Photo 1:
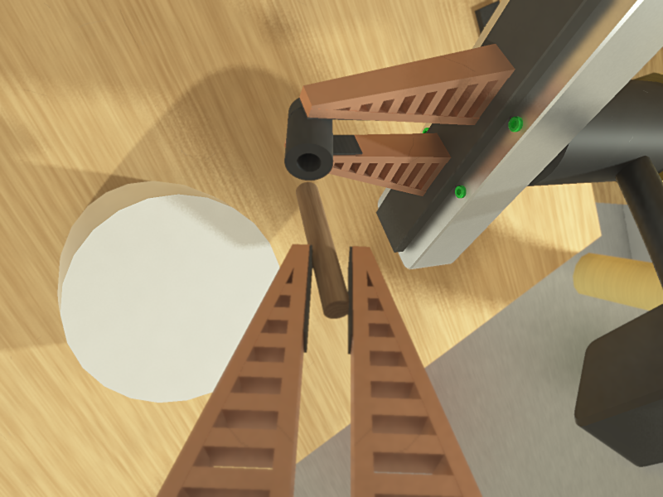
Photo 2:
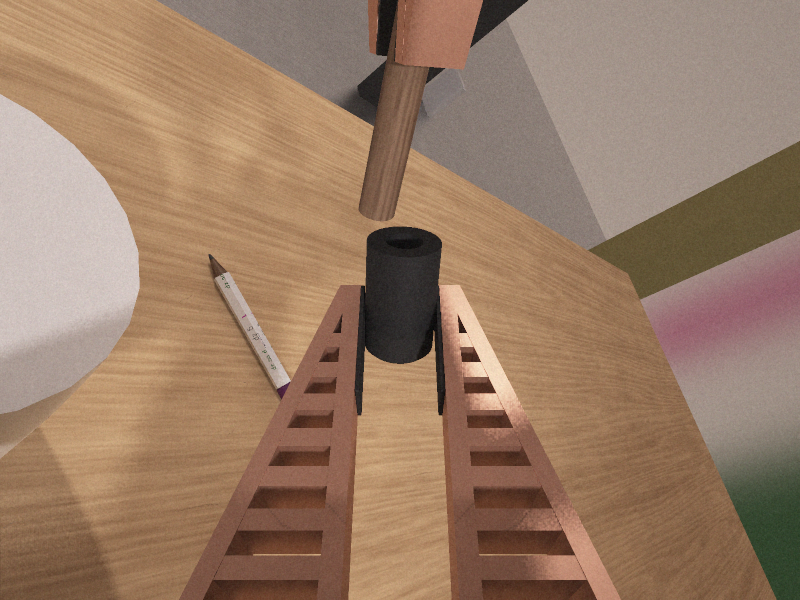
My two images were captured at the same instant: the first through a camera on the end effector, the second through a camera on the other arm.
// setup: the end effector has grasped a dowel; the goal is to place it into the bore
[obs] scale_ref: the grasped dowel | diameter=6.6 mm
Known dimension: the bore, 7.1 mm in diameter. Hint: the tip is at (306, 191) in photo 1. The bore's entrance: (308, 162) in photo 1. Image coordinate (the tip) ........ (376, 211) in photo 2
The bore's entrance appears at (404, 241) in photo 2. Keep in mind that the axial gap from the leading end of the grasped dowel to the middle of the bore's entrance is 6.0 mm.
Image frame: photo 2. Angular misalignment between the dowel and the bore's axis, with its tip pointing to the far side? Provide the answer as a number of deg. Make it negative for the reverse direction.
+8
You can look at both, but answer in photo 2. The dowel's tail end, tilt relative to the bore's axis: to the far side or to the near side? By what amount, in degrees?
Near side, 8°
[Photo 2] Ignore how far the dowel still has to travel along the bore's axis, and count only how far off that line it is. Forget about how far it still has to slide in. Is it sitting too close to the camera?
Yes
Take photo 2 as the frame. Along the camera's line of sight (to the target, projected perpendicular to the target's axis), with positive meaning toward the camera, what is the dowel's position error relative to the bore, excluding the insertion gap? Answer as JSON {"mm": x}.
{"mm": 1}
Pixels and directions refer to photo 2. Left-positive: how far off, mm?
5 mm
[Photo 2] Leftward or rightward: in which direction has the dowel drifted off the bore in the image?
Leftward
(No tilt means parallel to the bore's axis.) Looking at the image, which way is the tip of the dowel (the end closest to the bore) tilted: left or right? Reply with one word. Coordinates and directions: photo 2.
left
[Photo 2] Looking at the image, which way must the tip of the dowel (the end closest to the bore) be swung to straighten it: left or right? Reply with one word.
right
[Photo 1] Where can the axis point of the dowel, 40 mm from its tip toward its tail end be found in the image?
(334, 297)
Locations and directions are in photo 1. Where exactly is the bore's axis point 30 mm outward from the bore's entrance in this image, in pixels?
(306, 243)
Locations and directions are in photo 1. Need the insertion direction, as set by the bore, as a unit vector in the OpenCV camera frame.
[-0.01, -0.78, 0.62]
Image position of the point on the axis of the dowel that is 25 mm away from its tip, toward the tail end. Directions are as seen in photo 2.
(406, 70)
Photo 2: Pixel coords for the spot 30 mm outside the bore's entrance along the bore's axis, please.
(414, 69)
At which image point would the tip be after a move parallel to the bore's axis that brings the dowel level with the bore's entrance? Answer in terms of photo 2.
(375, 242)
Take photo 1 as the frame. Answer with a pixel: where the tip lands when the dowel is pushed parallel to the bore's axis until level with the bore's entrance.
(307, 176)
